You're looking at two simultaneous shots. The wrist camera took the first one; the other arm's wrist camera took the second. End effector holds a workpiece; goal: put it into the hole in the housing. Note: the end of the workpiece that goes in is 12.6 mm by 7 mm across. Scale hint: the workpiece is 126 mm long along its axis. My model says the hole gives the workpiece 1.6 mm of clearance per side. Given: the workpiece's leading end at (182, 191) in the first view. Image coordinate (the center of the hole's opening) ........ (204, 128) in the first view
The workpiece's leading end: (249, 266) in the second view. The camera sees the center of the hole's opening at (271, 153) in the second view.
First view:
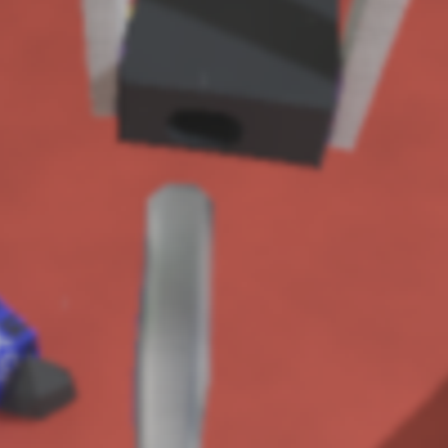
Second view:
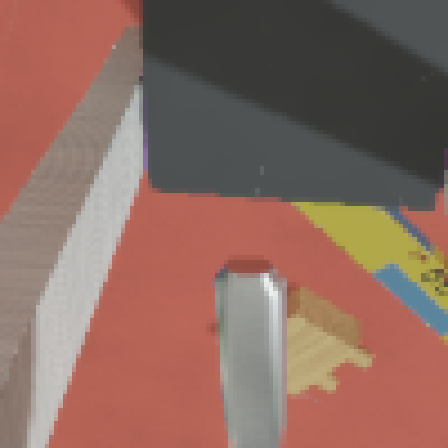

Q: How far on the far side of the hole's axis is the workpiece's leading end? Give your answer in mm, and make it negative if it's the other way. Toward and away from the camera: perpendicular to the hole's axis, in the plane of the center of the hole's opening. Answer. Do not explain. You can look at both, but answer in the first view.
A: -4.5
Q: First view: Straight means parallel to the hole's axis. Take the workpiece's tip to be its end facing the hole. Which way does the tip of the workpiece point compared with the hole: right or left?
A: Left
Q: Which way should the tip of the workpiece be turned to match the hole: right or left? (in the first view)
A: Right
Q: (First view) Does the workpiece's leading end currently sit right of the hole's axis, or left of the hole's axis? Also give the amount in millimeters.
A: 2.7 mm left
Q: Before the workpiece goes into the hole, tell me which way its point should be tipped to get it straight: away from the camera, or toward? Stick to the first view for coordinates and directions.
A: Toward
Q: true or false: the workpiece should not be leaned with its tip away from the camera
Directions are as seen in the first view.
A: true
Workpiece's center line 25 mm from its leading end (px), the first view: (176, 294)
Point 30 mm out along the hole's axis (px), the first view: (190, 239)
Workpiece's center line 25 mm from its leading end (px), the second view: (253, 357)
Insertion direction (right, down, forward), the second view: [0.02, -0.74, -0.68]
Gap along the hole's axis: 22.1 mm
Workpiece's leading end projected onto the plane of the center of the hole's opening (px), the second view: (252, 172)
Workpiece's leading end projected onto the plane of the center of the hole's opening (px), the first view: (193, 111)
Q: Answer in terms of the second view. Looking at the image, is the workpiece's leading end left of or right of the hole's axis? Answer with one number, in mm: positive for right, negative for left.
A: -2.8
